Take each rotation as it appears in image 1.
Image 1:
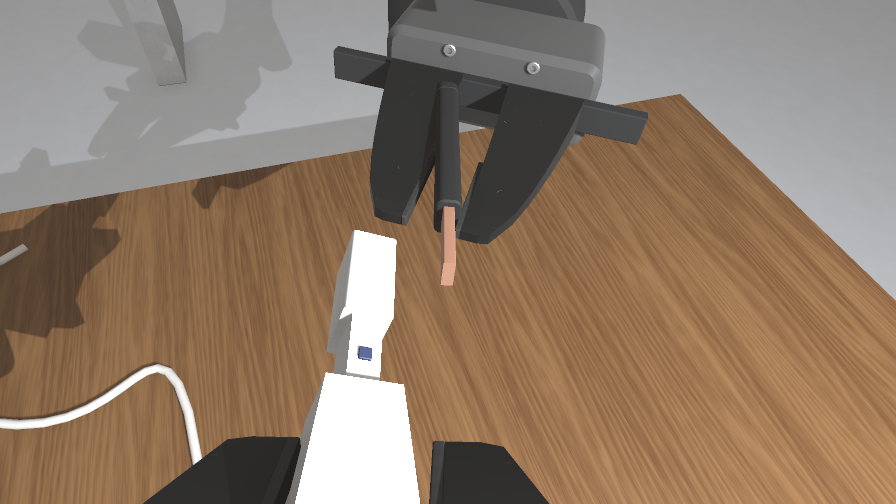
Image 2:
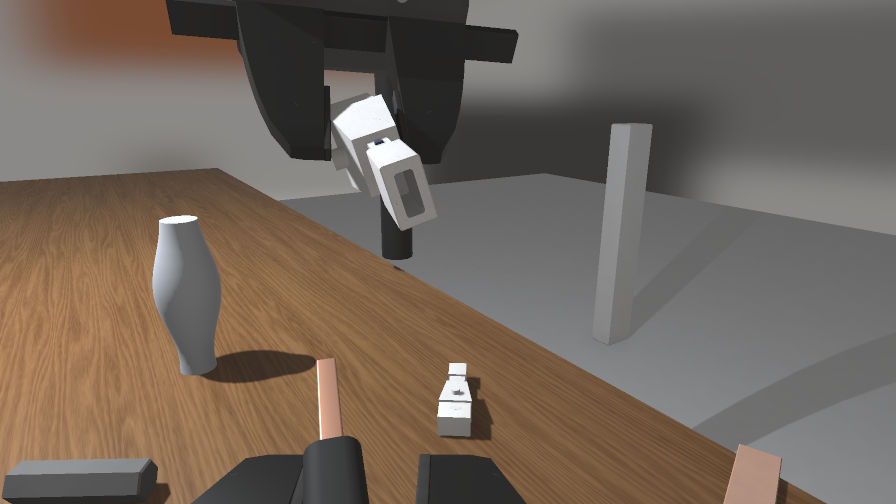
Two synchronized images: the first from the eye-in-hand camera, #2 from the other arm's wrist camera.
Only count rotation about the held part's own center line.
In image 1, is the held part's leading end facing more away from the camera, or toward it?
away
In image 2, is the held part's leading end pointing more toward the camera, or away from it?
toward
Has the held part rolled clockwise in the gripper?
yes
